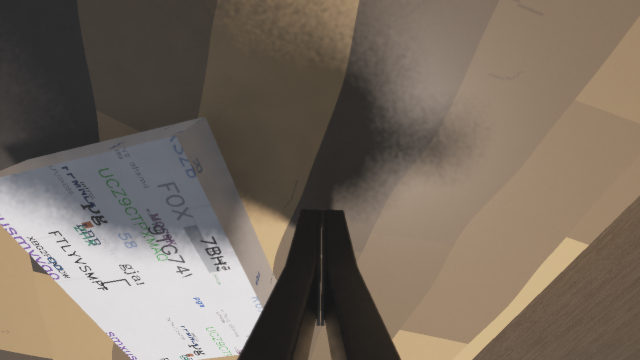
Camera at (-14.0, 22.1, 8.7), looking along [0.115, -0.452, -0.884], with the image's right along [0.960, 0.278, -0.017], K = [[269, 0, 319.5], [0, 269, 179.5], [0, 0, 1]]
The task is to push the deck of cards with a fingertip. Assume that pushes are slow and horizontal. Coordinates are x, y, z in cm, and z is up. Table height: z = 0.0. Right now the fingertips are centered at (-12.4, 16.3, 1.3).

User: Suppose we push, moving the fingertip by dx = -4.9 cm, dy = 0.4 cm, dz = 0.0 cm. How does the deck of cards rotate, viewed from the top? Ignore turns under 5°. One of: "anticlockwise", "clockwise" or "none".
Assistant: anticlockwise

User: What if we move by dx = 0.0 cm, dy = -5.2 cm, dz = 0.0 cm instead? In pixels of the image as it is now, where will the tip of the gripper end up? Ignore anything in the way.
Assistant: (287, 326)

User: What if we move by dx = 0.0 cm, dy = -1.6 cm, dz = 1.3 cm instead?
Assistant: (307, 298)

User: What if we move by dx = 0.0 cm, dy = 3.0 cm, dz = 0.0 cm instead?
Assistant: (350, 157)
